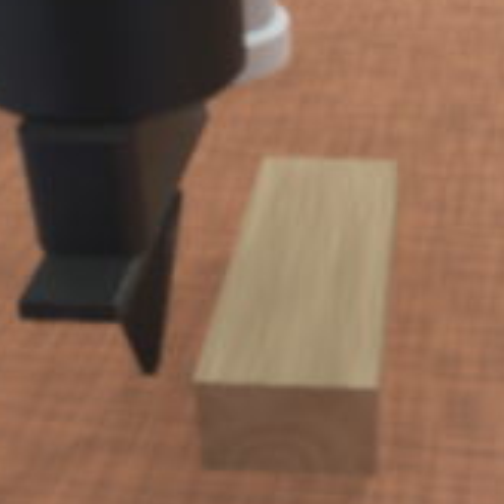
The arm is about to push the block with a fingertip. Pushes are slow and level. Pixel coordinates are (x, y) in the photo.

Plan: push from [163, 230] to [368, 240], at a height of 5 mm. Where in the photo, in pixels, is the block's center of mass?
[312, 295]

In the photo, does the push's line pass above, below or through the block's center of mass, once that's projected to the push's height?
Above it

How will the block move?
It slides, and turns clockwise by about 30° (seen from above).
